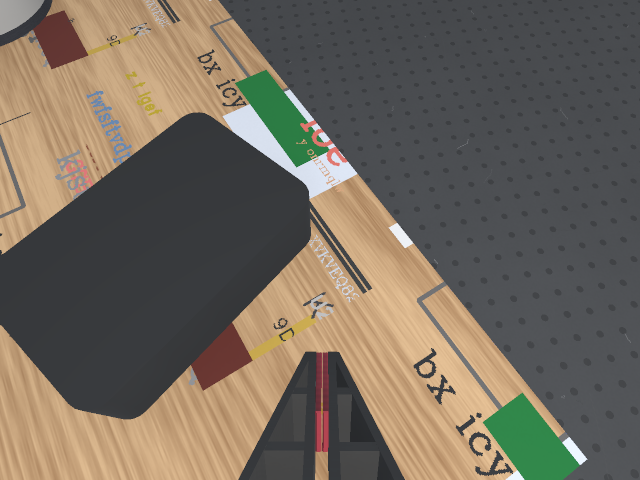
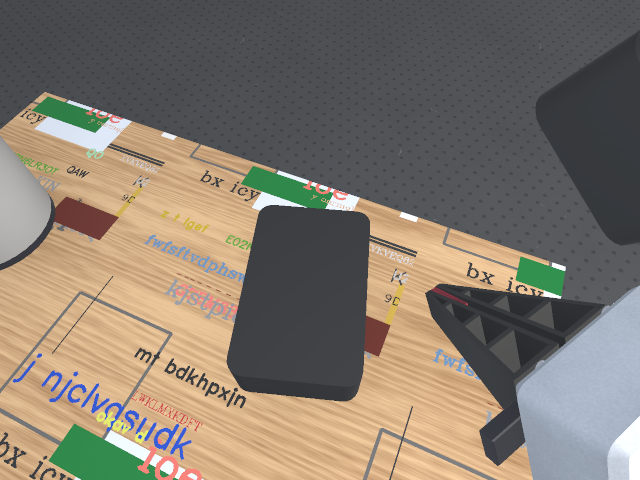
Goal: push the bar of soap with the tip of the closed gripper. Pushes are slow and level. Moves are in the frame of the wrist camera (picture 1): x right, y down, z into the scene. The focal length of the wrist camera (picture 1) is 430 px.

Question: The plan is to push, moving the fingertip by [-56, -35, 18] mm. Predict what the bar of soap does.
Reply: It slides along with almost no turn.
